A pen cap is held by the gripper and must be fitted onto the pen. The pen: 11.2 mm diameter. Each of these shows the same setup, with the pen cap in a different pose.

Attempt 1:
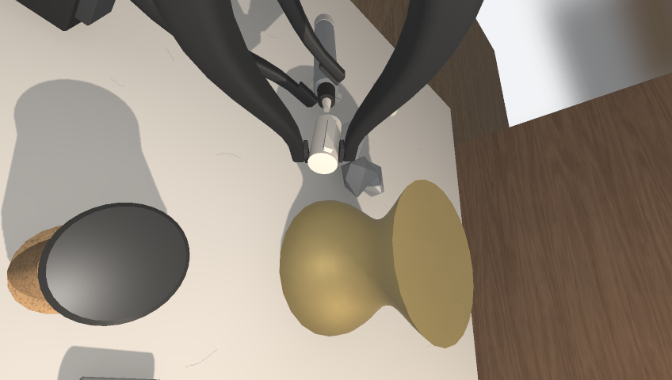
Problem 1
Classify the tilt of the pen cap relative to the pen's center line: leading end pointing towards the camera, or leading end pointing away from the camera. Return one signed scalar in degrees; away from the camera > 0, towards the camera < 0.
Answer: 2
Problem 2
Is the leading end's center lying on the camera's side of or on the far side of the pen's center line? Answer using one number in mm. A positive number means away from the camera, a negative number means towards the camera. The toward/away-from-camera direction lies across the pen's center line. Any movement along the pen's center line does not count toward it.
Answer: 2.7
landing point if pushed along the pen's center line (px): (328, 114)
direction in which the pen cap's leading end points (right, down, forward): [0.08, -0.77, 0.63]

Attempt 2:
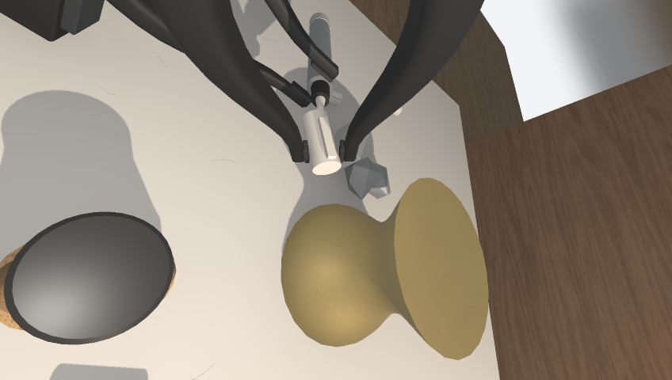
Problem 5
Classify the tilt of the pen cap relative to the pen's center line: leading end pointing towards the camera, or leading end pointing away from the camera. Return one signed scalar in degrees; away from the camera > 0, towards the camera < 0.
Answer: -17
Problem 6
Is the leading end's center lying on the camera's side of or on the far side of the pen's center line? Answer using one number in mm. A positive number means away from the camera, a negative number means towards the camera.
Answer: 1.3
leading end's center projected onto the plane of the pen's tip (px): (315, 110)
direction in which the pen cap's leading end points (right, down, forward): [-0.21, -0.91, 0.35]

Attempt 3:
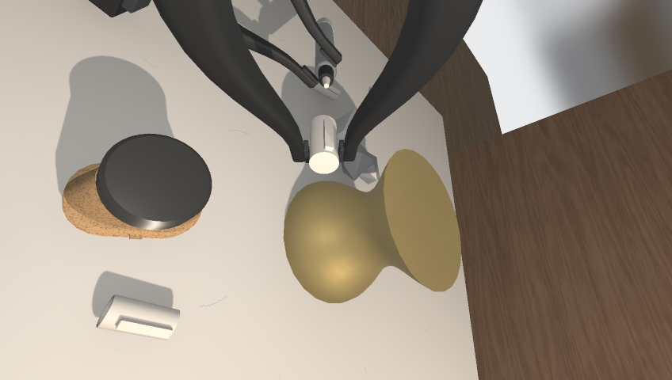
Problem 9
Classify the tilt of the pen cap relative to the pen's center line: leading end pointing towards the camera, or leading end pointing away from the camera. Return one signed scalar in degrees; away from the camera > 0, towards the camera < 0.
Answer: -1
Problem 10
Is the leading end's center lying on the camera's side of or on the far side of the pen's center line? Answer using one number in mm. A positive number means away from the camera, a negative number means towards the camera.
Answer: -0.2
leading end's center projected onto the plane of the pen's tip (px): (322, 85)
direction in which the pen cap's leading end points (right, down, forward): [-0.04, -0.75, 0.65]

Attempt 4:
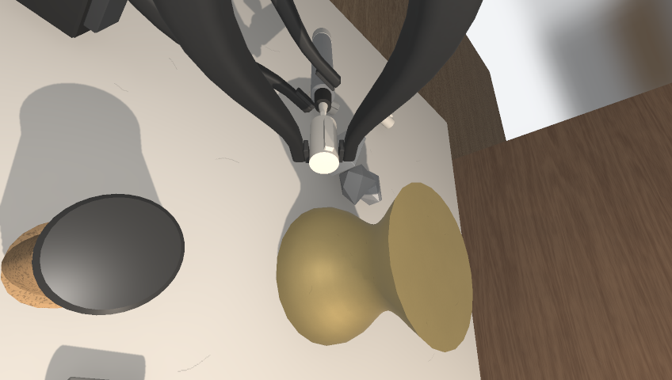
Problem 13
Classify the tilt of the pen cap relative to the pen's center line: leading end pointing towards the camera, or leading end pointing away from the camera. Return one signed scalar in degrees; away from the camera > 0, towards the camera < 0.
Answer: 0
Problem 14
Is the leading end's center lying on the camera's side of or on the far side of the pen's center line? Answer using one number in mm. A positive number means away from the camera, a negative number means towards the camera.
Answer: 0.0
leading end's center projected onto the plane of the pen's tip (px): (323, 113)
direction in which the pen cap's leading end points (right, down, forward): [-0.04, -0.75, 0.65]

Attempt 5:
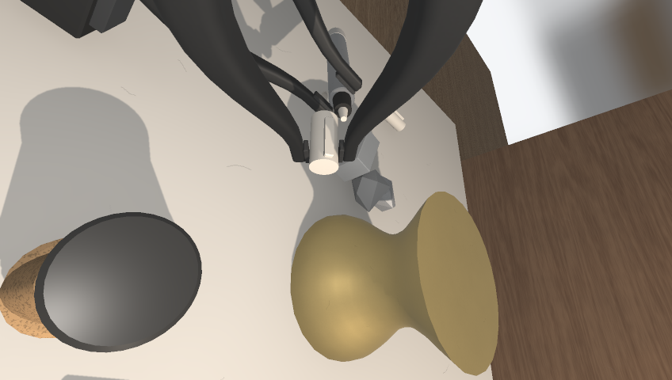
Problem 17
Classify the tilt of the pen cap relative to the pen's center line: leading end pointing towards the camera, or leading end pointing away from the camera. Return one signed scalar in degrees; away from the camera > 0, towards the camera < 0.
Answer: -14
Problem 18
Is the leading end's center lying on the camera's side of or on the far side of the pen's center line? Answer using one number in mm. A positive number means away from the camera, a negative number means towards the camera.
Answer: -1.9
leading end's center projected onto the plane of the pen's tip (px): (324, 117)
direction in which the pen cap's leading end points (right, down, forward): [-0.01, -0.89, 0.46]

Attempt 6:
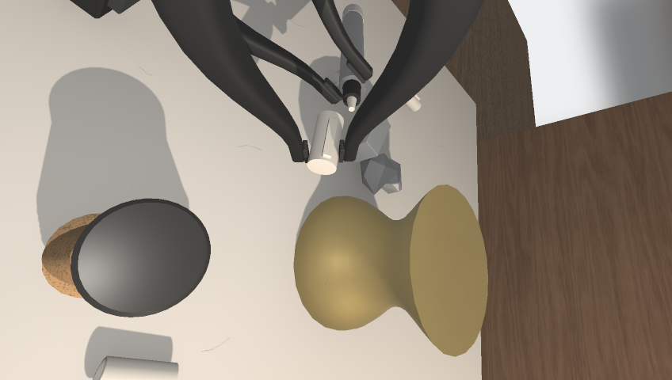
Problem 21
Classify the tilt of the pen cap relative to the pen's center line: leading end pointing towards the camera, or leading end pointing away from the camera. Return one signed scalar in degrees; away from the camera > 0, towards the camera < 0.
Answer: -8
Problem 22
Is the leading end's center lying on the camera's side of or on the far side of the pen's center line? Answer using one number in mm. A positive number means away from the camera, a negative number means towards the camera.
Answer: 0.4
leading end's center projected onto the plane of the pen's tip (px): (331, 108)
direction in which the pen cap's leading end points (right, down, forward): [0.14, -0.88, 0.45]

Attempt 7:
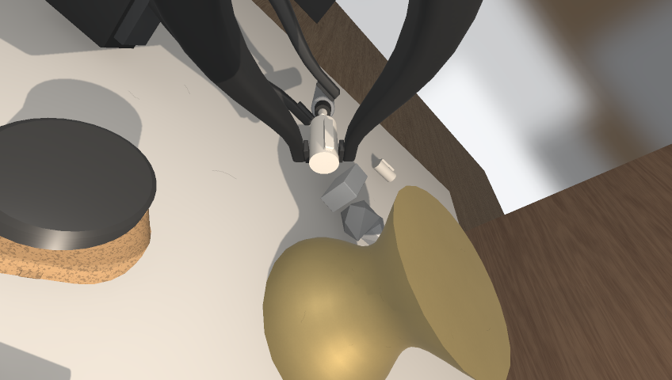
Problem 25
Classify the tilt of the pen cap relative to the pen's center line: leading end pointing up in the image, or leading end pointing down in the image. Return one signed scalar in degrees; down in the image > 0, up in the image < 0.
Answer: -20
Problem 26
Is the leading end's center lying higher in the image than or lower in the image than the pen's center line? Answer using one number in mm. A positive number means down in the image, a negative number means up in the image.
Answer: 1.7
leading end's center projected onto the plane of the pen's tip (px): (323, 119)
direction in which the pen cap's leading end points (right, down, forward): [-0.04, -0.75, 0.65]

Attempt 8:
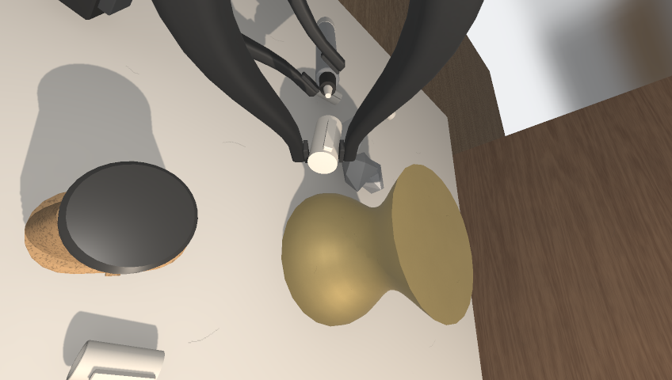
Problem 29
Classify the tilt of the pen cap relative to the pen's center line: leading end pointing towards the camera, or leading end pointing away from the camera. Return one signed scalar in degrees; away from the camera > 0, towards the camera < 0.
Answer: 1
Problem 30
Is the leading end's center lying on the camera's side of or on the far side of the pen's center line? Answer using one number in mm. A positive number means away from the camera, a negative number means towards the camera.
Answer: 4.4
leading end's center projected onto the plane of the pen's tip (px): (328, 102)
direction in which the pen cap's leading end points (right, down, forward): [0.09, -0.75, 0.66]
